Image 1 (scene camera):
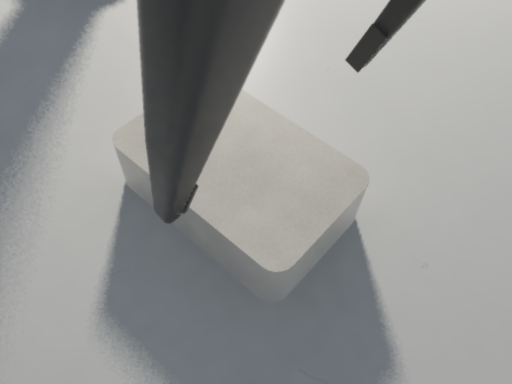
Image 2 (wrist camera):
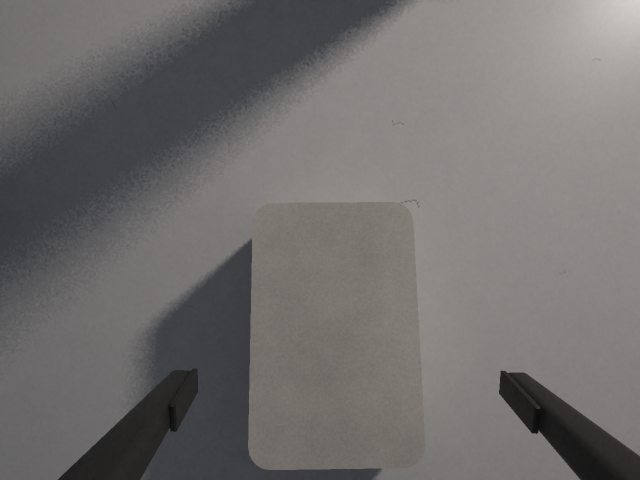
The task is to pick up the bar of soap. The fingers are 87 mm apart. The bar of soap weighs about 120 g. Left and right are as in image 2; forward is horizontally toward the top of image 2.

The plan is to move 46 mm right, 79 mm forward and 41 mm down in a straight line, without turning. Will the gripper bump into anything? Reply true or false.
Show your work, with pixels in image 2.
Path of the gripper's tip: (349, 380) to (451, 170)
Height above the table: 53 mm to 12 mm
After 61 mm, a finger hits the bar of soap at (297, 242).
Answer: true
